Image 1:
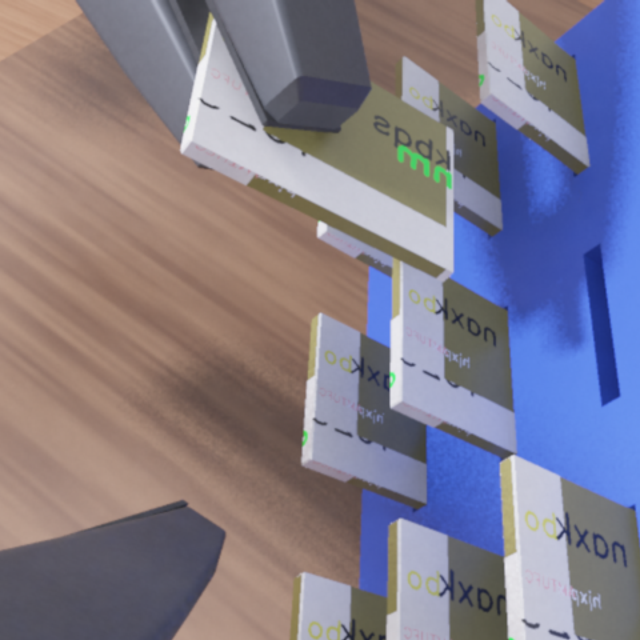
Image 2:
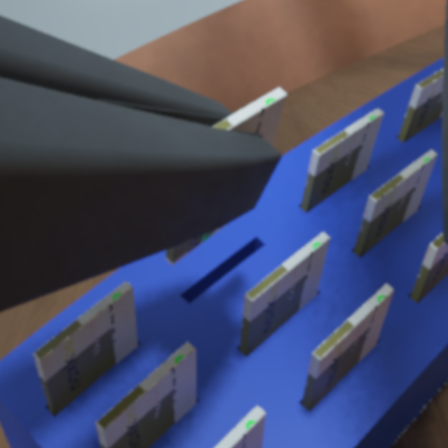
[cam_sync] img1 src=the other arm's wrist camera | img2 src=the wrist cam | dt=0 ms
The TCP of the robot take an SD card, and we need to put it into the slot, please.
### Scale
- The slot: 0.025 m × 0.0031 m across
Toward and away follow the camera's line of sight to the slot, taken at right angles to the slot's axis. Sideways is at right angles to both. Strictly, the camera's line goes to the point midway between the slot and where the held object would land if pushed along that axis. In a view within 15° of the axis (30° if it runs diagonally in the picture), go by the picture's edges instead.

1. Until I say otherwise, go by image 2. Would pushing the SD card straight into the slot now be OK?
Not yet. Tilt the SD card's back end 3 degrees left and 5 degrees away from the camera, pivoting on its leading end. Shift the SD card 3 mm right and 9 mm away from the camera. Then slide it straight in.
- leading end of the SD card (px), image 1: (449, 203)
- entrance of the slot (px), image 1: (600, 321)
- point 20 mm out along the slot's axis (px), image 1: (489, 252)
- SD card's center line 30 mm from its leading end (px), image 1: (218, 77)
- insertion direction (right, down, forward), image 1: [0.68, 0.37, 0.64]
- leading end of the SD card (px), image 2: (212, 230)
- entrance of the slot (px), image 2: (223, 268)
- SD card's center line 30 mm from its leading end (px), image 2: (232, 127)
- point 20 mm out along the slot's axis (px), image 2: (229, 208)
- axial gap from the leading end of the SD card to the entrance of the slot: 23 mm
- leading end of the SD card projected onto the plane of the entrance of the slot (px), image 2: (208, 299)
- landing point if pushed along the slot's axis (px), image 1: (575, 284)
